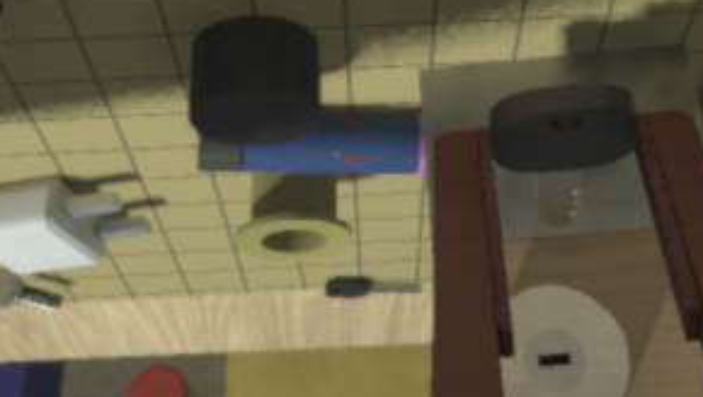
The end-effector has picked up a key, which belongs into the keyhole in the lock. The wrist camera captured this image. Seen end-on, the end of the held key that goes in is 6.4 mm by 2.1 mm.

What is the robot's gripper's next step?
It's lined up and straight, so slide it straight in.
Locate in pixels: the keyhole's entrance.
(554, 359)
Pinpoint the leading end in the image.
(559, 219)
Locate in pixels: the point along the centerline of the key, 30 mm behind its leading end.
(563, 132)
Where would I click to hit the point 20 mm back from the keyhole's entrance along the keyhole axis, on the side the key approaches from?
(555, 332)
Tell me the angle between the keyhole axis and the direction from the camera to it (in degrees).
14°
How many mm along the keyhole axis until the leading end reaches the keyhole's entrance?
Can't tell exactly from nearly end-on: probably 61 to 87 mm. A side view would help.
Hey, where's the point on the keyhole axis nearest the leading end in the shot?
(559, 219)
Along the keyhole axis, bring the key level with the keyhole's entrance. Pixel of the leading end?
(555, 359)
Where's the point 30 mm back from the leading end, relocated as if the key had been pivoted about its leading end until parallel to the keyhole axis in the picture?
(562, 134)
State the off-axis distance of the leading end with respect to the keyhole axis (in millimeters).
0 mm
